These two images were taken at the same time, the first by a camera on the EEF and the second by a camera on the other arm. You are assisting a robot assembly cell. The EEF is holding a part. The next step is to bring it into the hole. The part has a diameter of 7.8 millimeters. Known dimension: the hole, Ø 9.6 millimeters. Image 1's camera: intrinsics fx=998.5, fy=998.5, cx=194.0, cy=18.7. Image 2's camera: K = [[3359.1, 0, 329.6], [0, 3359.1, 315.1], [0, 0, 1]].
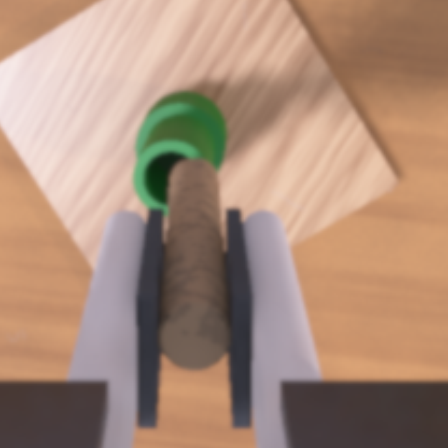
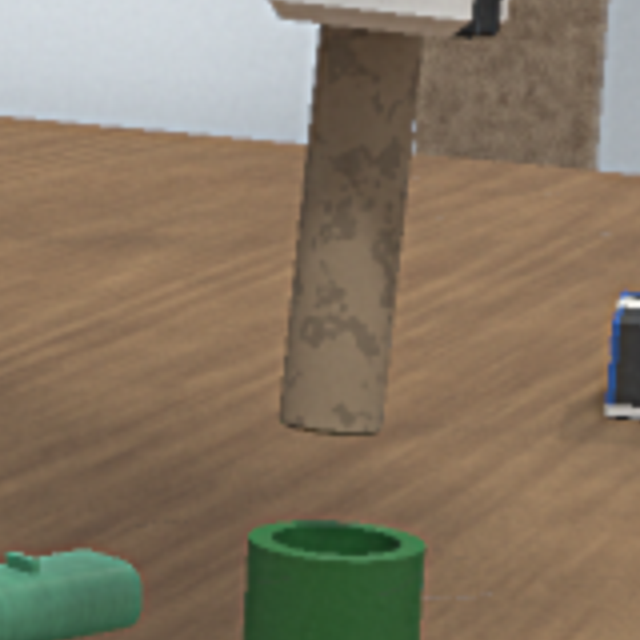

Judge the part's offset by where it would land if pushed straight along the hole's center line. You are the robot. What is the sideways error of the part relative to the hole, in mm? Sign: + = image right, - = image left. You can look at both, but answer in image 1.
+4 mm
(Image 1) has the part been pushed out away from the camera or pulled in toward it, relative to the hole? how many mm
pulled in toward the camera, 3 mm
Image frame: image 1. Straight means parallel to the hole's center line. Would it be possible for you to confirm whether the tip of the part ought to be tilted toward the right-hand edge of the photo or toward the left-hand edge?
It ought to be tilted toward the right-hand edge.
